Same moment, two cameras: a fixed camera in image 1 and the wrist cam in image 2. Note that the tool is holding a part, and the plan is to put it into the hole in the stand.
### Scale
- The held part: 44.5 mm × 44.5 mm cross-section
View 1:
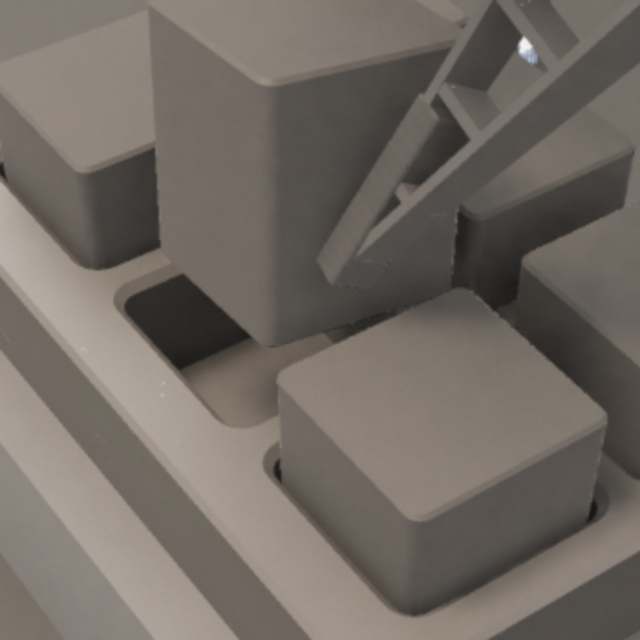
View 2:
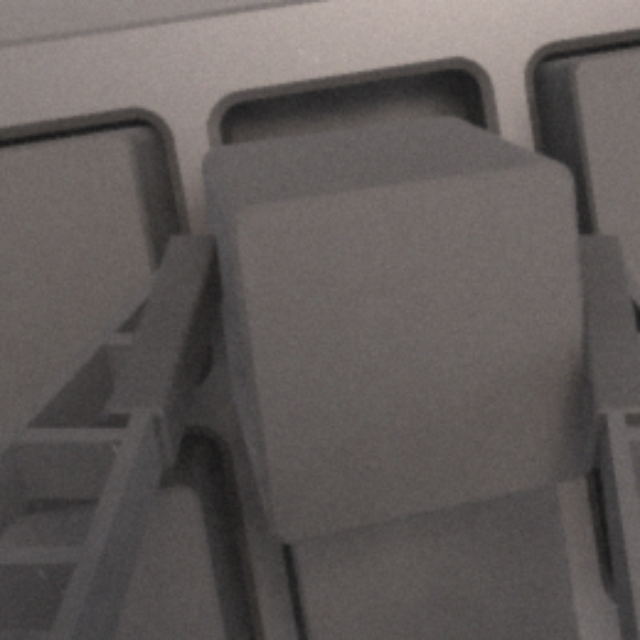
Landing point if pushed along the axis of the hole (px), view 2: (347, 249)
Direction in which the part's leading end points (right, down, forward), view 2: [-0.30, -0.17, 0.94]
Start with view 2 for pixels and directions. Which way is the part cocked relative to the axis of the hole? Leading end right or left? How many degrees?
Left, 9 degrees
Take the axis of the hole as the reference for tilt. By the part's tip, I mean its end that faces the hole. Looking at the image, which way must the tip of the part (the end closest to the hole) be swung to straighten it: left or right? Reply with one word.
right
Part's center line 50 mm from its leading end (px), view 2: (421, 349)
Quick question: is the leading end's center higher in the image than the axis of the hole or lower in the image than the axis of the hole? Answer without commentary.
Lower
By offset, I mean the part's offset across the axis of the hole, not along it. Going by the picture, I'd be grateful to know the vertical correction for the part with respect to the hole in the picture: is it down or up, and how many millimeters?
Up, 6.2 mm
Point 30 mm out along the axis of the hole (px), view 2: (380, 234)
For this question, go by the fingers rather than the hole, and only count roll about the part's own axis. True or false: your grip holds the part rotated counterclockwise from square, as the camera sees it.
True
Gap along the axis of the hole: 12.2 mm
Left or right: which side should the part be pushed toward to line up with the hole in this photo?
right
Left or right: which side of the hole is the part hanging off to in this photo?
left
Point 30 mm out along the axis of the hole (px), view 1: (265, 196)
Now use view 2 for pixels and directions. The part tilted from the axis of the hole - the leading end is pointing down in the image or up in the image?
Up
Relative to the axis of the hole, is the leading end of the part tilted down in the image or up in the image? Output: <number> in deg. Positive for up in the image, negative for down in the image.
+6
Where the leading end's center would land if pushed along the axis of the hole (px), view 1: (305, 318)
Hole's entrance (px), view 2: (370, 215)
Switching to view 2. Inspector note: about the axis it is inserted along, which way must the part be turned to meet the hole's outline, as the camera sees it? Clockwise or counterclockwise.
counterclockwise
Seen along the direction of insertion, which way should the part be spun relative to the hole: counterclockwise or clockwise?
It should be spun counterclockwise.
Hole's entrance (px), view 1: (270, 314)
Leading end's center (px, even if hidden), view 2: (350, 259)
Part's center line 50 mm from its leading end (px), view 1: (308, 24)
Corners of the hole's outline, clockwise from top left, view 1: (114, 294), (300, 214), (429, 334), (236, 428)
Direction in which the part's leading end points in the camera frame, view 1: [-0.04, 0.73, 0.68]
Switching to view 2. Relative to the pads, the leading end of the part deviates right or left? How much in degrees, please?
Left, 17 degrees
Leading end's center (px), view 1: (304, 272)
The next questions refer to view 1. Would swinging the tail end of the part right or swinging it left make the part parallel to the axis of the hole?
Left
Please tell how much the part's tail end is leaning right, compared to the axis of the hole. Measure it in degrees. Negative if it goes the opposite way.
+2
